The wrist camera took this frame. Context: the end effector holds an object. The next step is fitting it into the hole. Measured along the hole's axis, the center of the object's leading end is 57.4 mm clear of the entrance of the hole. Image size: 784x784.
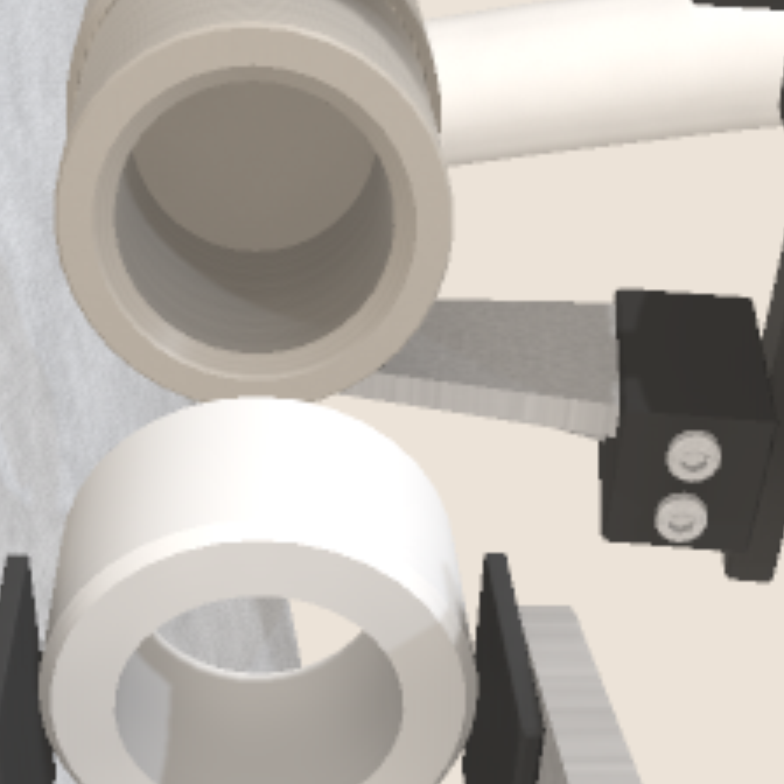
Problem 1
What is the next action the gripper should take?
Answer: It's lined up and straight, so push it straight in.

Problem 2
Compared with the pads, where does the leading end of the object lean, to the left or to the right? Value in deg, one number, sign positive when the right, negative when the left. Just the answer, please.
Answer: 0
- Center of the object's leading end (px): [258, 573]
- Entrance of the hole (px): [255, 233]
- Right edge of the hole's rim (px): [395, 235]
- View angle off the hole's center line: 23 degrees
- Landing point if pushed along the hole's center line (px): [256, 233]
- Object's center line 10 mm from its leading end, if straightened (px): [259, 662]
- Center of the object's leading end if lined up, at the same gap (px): [257, 573]
